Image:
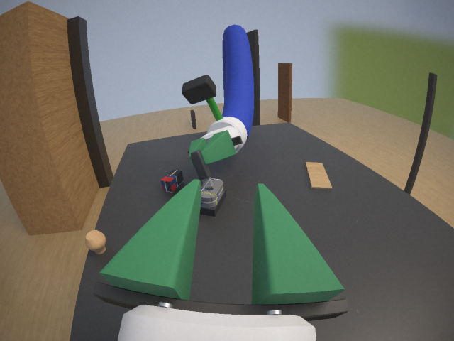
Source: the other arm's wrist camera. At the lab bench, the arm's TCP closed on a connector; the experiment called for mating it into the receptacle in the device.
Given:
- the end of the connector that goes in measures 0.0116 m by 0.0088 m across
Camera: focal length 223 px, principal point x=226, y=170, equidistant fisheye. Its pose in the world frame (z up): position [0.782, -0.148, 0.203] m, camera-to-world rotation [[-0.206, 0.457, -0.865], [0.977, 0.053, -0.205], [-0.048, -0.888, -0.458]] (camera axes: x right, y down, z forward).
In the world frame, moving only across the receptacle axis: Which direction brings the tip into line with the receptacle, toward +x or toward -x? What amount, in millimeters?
Hard to tell from this view: somewhere between 7.0 mm -x and 4.0 mm +x. I'd look again from closer, or from another side.

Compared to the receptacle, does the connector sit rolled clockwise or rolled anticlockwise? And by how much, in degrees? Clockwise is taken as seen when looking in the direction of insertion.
Can't tell exactly from this view: somewhere between 10 deg clockwise and 46 deg anticlockwise. I'd look again from closer, or from another side.

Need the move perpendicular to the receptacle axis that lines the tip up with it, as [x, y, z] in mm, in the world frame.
[1.6, -0.2, 0.0]

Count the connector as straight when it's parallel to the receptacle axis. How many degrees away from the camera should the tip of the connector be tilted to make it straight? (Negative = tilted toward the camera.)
12°

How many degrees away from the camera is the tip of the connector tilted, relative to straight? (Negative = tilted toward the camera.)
-12°

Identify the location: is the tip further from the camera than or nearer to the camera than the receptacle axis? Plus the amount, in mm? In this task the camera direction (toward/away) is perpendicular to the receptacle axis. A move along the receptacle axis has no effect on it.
Hard to tell from this view: somewhere between 1.0 mm nearer and 11.0 mm further. A closer look or another angle would help.

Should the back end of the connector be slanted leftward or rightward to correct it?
It should be slanted rightward.

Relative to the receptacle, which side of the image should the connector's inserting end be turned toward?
Left

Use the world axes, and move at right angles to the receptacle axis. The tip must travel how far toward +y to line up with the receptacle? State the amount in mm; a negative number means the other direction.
-0.2

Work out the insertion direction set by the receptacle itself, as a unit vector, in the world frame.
[0.00, 0.00, -1.00]
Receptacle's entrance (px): x=209, y=188
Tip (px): x=209, y=186
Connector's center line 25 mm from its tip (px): x=203, y=171
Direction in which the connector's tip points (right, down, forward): [0.34, 0.90, 0.28]
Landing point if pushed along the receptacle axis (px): x=209, y=187
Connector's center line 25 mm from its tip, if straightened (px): x=207, y=171
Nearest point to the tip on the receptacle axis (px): x=209, y=187
